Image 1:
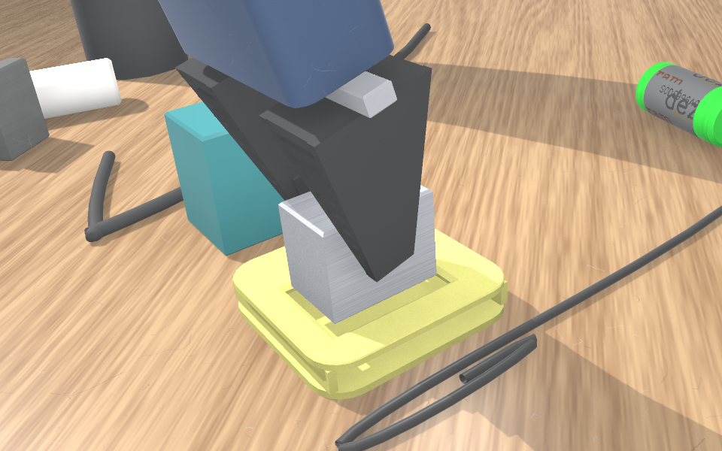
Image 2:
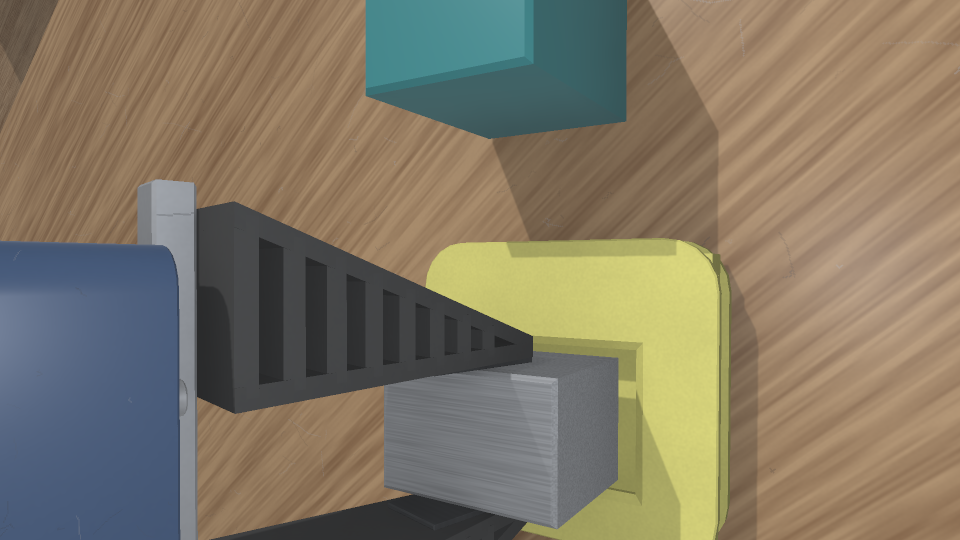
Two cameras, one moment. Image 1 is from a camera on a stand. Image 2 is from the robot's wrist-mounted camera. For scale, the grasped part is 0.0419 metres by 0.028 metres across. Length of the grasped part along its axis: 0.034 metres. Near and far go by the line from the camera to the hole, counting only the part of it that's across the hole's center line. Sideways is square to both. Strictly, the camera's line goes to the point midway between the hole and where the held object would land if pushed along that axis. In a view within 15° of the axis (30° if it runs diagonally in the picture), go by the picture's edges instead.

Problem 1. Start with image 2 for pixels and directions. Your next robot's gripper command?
It's lined up and straight, so slide it straight in.

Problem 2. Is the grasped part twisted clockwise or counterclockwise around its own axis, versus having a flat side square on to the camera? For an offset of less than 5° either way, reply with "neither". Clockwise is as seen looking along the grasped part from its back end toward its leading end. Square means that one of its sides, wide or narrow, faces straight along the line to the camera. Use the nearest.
Clockwise
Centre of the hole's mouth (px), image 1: [367, 283]
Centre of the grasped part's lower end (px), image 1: [364, 282]
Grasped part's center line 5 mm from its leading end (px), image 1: [362, 270]
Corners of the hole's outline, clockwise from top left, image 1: [284, 288], [393, 241], [450, 279], [335, 334]
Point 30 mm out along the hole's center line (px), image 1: [360, 208]
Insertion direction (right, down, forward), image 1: [0.08, 0.86, 0.50]
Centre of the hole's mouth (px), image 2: [540, 411]
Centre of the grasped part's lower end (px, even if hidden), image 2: [538, 407]
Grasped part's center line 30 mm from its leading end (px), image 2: [471, 434]
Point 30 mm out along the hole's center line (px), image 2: [476, 439]
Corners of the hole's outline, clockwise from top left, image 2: [461, 338], [634, 350], [633, 496], [461, 462]
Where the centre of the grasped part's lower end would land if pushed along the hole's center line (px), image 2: [538, 407]
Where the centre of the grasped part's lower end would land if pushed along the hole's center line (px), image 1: [364, 283]
